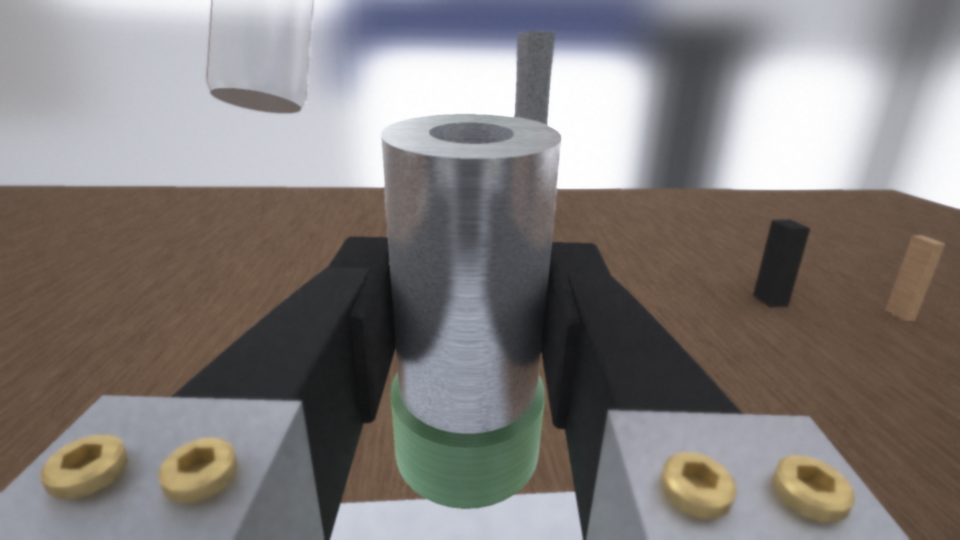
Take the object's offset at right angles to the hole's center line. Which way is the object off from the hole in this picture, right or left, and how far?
Left, 25.5 mm
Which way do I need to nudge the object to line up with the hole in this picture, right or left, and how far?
Right, 25.5 mm
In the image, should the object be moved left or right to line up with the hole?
Right
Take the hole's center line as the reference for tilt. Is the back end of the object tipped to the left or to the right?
right
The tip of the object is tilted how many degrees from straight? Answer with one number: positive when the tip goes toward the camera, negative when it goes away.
+26°
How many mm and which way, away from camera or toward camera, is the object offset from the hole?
9.4 mm toward the camera.
